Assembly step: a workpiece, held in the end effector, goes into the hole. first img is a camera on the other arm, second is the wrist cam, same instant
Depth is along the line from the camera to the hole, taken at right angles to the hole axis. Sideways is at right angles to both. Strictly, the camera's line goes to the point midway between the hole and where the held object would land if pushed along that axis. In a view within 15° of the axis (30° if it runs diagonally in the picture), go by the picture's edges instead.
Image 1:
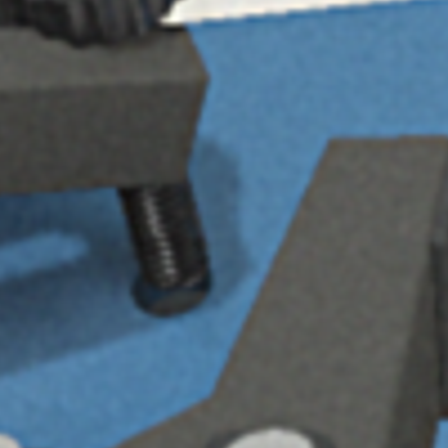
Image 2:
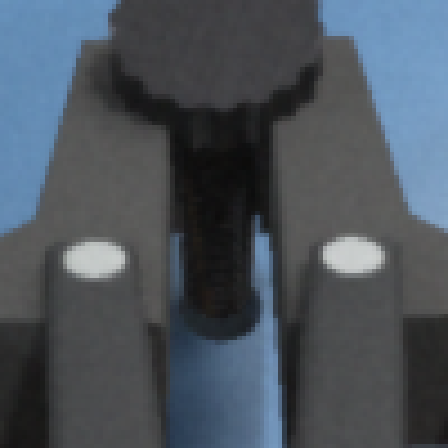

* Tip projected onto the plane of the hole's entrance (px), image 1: (179, 279)
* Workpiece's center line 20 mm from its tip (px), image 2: (216, 187)
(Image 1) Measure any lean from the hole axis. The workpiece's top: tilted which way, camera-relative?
Away from the camera.
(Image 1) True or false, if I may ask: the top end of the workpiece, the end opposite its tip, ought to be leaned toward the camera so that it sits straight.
True
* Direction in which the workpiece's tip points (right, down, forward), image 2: [0.02, 0.73, 0.68]
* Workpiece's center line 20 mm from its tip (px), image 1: (139, 133)
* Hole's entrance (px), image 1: (172, 285)
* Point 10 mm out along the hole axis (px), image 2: (227, 258)
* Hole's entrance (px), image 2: (220, 306)
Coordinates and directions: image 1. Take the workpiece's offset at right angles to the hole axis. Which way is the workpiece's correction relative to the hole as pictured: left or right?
Left
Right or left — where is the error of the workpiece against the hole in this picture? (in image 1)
Right
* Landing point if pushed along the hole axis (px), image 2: (216, 298)
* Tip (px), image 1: (176, 267)
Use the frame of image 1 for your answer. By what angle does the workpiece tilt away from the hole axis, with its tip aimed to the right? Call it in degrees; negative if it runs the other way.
0
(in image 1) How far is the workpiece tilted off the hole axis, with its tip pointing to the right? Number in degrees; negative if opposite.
0
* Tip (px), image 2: (217, 289)
